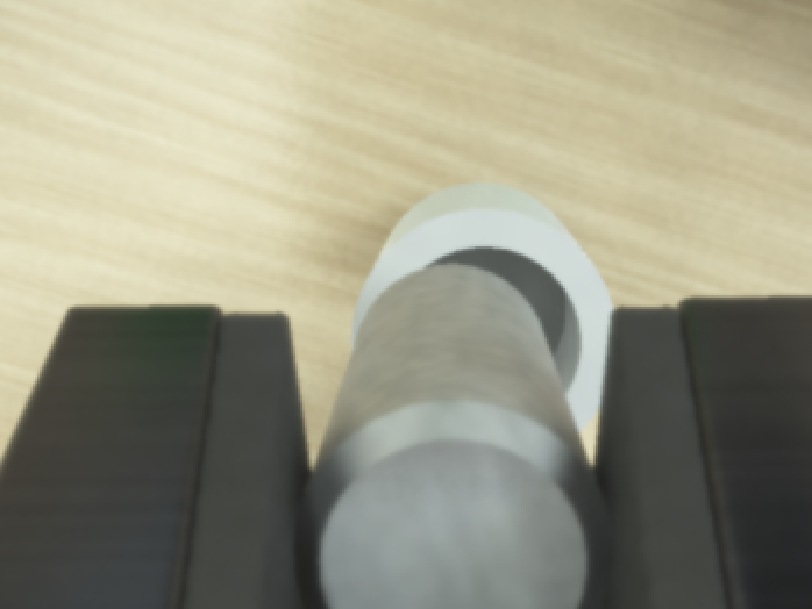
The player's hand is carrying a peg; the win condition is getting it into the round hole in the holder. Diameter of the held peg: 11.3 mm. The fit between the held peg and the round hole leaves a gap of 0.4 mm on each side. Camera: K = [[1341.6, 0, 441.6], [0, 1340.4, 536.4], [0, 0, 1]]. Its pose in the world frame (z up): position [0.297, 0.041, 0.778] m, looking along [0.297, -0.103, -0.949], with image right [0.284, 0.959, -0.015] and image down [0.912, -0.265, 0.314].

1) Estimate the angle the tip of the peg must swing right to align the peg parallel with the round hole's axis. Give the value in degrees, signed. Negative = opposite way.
1

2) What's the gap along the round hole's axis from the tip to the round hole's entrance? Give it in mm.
Hard to tell from nearly end-on: roughly 0 to 11 mm. A look from the side would settle it.

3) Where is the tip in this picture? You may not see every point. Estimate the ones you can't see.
(450, 358)

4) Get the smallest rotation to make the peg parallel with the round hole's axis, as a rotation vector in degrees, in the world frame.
[0, -1, 0]

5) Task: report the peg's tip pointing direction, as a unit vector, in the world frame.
[-0.02, -0.01, -1.00]

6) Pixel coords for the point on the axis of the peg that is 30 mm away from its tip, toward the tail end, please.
(452, 520)

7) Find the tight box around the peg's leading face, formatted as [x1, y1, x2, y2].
[373, 280, 527, 432]

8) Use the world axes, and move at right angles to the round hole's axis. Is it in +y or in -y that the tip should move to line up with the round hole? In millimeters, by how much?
+y, 2.0 mm

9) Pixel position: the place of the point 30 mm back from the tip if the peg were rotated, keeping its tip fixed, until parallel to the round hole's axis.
(443, 505)

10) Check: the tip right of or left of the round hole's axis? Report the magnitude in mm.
Left, 2.0 mm

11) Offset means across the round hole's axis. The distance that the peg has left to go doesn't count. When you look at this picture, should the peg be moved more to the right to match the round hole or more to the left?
right

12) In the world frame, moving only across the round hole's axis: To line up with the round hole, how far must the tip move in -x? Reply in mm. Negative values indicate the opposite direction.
-0.6

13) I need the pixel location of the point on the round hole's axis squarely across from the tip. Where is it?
(484, 358)

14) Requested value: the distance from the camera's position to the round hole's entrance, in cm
8.4 cm

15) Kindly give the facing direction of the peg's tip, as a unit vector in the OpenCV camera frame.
[0.00, -0.33, 0.94]

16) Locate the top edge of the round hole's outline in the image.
(484, 246)

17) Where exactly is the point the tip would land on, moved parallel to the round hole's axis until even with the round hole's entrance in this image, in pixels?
(451, 345)

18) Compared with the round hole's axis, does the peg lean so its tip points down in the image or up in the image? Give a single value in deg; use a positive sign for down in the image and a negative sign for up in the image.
-1

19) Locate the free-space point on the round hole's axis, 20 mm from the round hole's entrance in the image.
(489, 419)
